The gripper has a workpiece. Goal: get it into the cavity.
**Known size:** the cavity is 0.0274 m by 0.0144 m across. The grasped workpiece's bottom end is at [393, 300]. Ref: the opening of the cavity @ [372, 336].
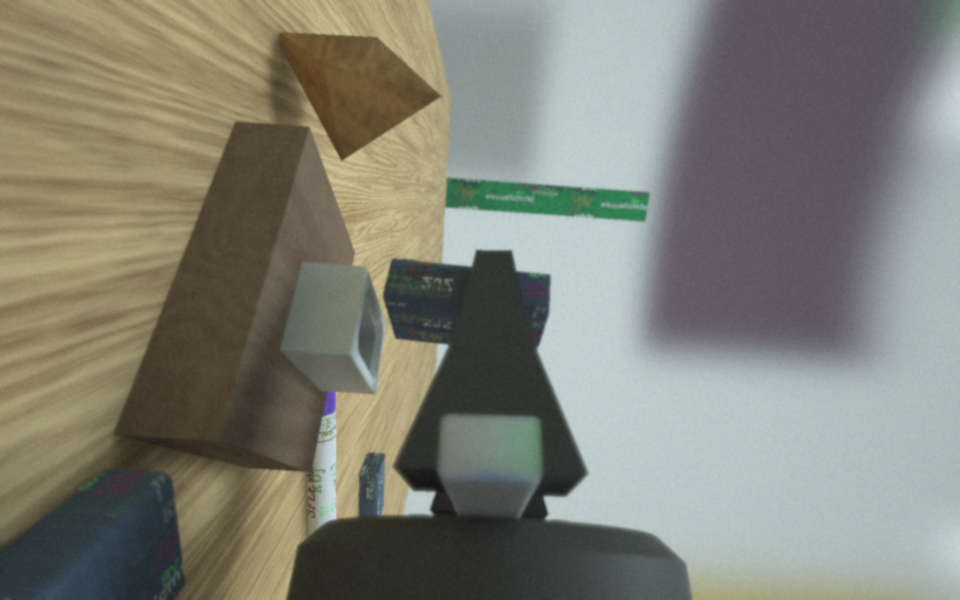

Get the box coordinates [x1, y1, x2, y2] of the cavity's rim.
[358, 291, 382, 375]
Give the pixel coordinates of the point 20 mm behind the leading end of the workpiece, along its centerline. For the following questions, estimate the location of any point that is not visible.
[464, 308]
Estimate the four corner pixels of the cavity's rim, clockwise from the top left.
[367, 291], [382, 331], [375, 375], [358, 343]
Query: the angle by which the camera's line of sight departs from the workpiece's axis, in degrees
77
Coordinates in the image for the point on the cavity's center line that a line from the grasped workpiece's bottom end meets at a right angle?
[391, 337]
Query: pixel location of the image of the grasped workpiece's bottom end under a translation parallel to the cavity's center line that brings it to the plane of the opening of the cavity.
[374, 299]
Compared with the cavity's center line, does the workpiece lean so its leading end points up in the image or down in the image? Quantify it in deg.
2° up
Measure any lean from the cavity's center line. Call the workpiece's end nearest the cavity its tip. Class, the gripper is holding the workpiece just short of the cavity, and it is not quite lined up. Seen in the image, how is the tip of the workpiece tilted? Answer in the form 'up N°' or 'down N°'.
up 2°
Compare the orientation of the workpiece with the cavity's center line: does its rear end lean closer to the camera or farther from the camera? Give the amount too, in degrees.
4° closer
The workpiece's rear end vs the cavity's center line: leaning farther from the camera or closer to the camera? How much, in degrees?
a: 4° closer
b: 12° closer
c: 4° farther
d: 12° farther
a
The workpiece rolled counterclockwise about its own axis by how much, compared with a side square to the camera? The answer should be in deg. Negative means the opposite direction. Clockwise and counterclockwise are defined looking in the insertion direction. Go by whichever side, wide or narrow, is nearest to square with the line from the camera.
-30
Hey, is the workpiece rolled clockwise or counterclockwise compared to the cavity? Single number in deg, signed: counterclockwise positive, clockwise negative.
-5
